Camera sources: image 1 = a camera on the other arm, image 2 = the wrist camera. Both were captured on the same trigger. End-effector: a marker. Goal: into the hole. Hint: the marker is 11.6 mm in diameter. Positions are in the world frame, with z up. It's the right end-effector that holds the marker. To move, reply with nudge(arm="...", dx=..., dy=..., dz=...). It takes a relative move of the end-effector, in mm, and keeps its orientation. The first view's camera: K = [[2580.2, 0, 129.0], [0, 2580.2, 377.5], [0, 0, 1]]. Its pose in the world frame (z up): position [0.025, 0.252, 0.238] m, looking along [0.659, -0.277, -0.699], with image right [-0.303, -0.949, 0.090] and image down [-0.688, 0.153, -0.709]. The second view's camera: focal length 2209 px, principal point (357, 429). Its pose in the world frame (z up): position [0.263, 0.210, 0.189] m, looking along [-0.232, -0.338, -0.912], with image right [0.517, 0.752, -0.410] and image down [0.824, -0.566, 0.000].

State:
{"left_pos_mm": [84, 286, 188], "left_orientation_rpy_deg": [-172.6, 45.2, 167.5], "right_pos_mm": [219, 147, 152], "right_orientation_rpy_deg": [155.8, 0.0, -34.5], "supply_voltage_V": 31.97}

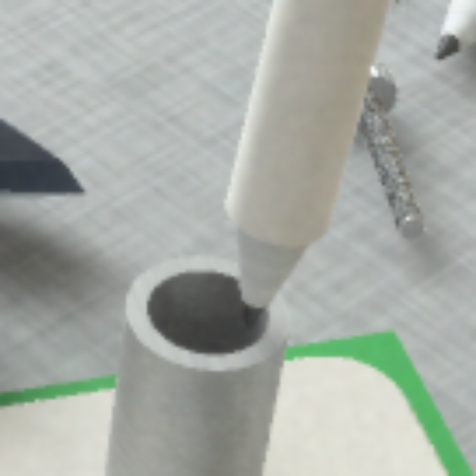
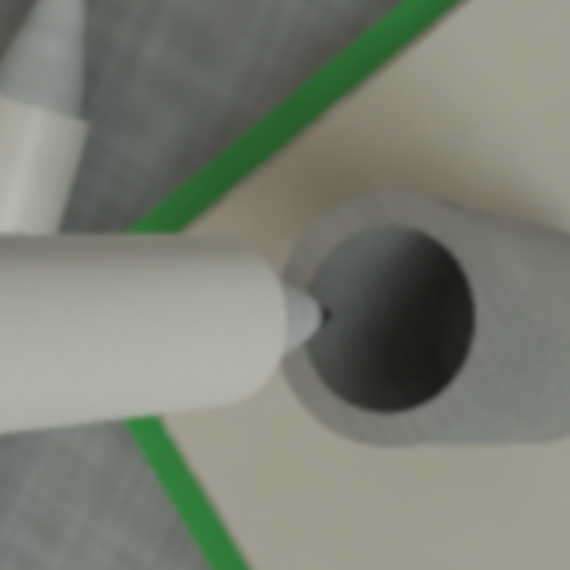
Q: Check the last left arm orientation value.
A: [-172.6, 45.2, 167.5]
